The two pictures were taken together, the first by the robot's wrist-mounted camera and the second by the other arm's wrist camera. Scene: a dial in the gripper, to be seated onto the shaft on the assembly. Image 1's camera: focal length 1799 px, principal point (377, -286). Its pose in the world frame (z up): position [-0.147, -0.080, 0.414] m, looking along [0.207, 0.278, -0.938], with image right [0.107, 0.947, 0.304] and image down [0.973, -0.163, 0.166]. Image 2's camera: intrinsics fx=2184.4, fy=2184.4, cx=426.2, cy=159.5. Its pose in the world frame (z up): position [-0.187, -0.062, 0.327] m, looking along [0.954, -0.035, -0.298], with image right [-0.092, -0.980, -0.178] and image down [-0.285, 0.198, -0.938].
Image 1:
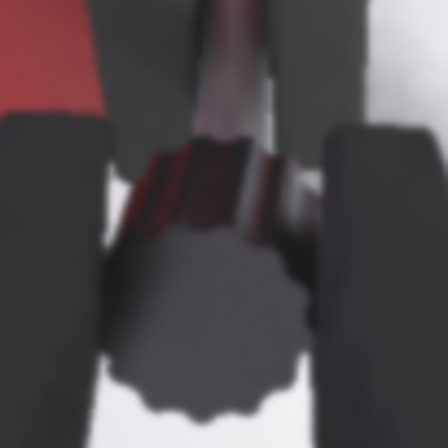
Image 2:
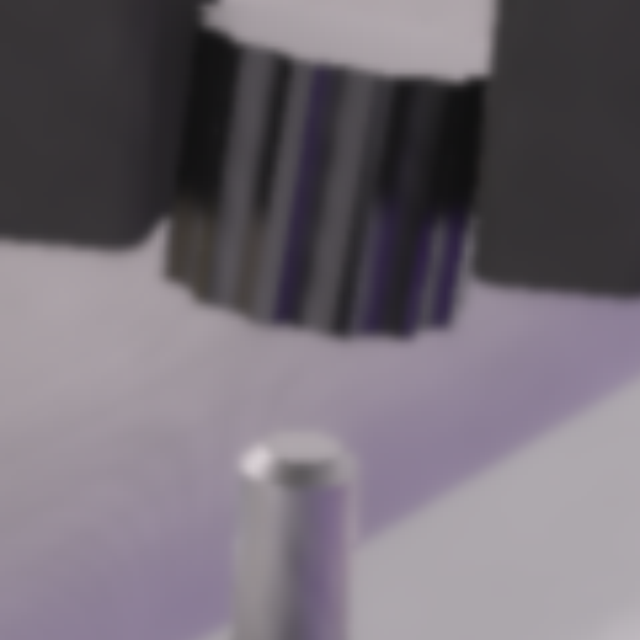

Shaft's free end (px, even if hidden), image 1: (229, 189)
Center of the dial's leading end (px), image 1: (224, 226)
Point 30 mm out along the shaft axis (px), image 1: (219, 415)
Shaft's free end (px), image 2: (301, 445)
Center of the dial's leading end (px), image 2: (312, 287)
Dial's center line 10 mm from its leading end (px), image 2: (344, 98)
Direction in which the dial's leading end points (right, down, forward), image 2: [-0.17, 0.96, 0.23]
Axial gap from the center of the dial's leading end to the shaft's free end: 9.5 mm
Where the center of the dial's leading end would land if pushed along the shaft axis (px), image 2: (301, 460)
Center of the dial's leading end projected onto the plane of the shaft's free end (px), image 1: (227, 166)
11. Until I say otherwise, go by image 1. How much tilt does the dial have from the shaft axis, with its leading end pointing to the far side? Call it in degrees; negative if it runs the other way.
-1
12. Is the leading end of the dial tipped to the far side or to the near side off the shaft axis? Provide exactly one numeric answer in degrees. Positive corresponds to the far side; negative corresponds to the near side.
-1
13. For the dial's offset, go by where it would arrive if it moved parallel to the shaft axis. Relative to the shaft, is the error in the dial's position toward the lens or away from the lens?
Toward the lens
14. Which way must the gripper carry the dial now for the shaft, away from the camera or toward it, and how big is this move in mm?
Away from the camera, 2.1 mm.
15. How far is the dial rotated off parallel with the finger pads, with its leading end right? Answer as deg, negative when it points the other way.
6
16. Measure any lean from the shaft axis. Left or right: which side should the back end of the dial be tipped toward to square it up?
Right
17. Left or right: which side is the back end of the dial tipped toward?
Left
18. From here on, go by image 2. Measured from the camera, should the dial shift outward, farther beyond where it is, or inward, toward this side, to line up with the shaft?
Outward
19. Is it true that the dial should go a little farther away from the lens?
Yes
